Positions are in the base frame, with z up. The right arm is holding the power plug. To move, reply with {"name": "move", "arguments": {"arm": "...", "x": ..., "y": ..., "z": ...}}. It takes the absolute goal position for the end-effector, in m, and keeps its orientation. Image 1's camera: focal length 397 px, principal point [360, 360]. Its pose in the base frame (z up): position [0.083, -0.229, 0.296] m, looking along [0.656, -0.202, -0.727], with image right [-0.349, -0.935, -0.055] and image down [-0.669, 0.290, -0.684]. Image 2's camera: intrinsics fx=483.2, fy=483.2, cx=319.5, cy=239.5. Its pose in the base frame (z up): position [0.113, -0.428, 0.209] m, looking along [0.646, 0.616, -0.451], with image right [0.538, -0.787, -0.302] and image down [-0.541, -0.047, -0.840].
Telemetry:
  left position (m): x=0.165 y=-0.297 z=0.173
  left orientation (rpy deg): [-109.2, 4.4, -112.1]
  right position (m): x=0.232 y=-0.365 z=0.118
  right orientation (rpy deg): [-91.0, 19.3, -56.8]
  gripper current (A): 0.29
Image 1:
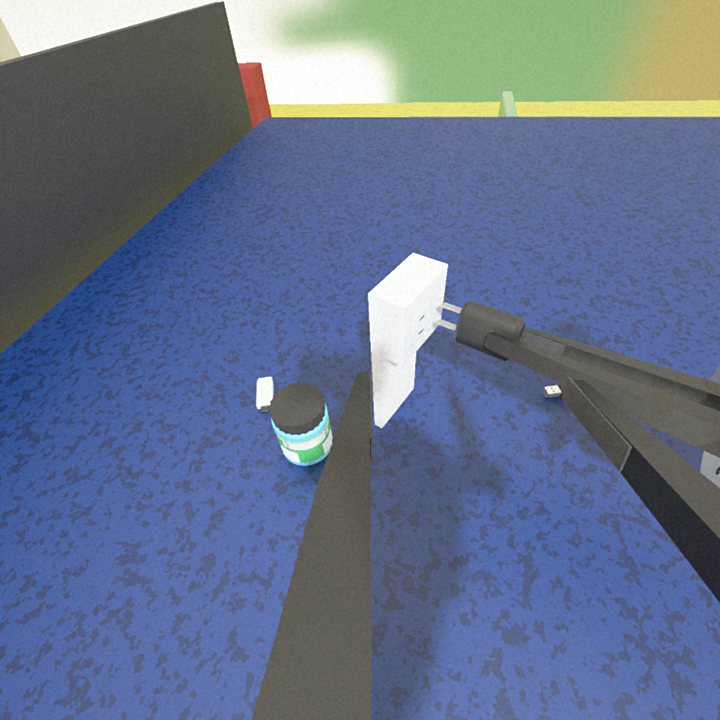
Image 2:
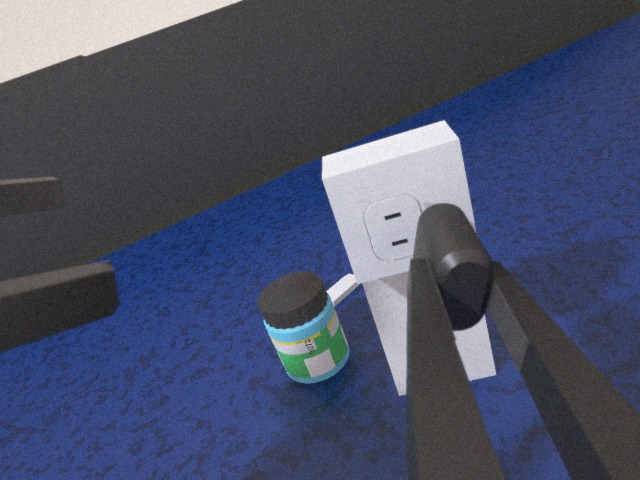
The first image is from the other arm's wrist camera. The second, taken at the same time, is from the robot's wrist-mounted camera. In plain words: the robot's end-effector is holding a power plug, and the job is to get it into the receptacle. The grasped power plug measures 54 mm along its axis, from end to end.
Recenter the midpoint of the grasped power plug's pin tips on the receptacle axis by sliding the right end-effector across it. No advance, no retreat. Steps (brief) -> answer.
Now at x=0.232 y=-0.365 z=0.118
Move by x=-0.008 y=0.011 z=-0.004
x: 0.232 - 0.008 = 0.224
y: -0.365 + 0.011 = -0.354
z: 0.118 - 0.004 = 0.114
Answer: {"name": "move", "arguments": {"arm": "right", "x": 0.224, "y": -0.354, "z": 0.114}}

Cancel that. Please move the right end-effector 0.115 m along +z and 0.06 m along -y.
{"name": "move", "arguments": {"arm": "right", "x": 0.232, "y": -0.425, "z": 0.233}}
